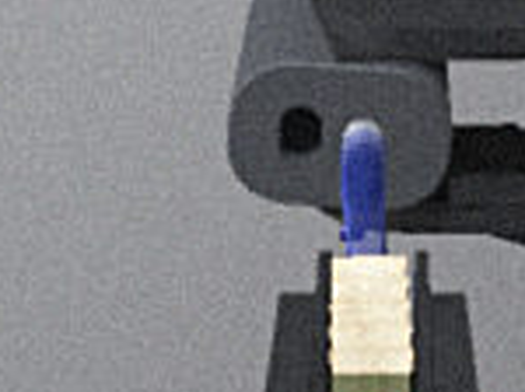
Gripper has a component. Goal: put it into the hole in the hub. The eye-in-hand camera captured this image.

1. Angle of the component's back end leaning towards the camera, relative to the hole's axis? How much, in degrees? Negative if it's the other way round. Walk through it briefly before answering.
Leading end at (363, 145)
30 mm back along its center line: (367, 293)
If it were straight, that would be at (360, 280)
The difference has a component of 12.2 px farther from the camera
At about 8.66 px/mm, that's 12.2 / 8.66 = 1.4 mm
Its back end leans asin(1.4 / 30) = 3° that way, so its leading end points closer to the camera
So: -3
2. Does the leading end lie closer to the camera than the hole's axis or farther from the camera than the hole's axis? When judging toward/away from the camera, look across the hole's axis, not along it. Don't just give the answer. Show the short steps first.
Leading end at (363, 145), hole at (300, 136)
Gap along the axis ≈ 7.8 mm
Pushed straight in, it lands at (364, 116)
Its miss has a component of 23.3 px closer to the camera
Scale that way ≈ 7.43 px/mm
Offset = 23.3 / 7.43 = 3.1 mm
So: Closer
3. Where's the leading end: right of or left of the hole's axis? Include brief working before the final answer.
Leading end at (363, 145), hole at (300, 136)
Gap along the axis ≈ 7.8 mm
Pushed straight in, it lands at (364, 116)
Its miss has a component of 62.5 px right
Scale that way ≈ 8.25 px/mm
Offset = 62.5 / 8.25 = 7.6 mm
So: Right
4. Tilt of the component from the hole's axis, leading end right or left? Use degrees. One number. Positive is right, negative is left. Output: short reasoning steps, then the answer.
Leading end at (363, 145)
30 mm back along its center line: (367, 293)
If it were straight, that would be at (360, 280)
The difference has a component of 7.8 px right
At about 10.01 px/mm, that's 7.8 / 10.01 = 0.8 mm
Its back end leans asin(0.8 / 30) = 2° that way, so its leading end points left
So: -2
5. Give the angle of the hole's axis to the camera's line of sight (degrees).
26
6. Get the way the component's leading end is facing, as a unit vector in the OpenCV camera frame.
[-0.03, -0.42, 0.91]
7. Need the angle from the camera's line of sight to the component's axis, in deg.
29
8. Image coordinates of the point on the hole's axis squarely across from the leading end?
(297, 165)
